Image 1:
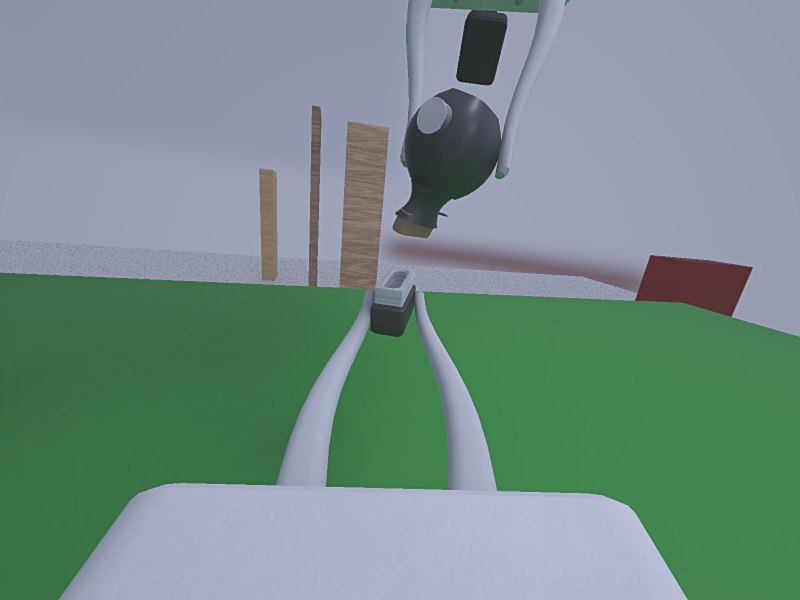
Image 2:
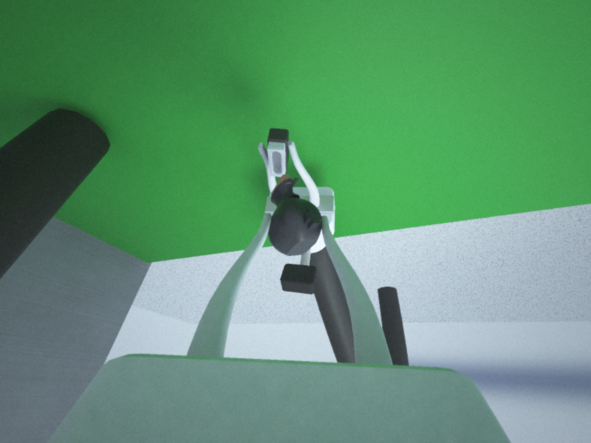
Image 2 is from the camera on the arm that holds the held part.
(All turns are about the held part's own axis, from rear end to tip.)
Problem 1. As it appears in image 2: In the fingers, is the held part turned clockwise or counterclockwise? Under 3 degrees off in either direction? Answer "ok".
clockwise
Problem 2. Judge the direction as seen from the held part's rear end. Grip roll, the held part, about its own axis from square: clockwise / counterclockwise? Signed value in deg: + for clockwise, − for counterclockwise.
28
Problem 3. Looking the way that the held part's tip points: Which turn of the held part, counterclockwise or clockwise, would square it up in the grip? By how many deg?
counterclockwise, 28 degrees
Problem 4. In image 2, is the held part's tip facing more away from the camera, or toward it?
away
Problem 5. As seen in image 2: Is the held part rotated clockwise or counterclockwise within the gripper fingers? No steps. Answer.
clockwise
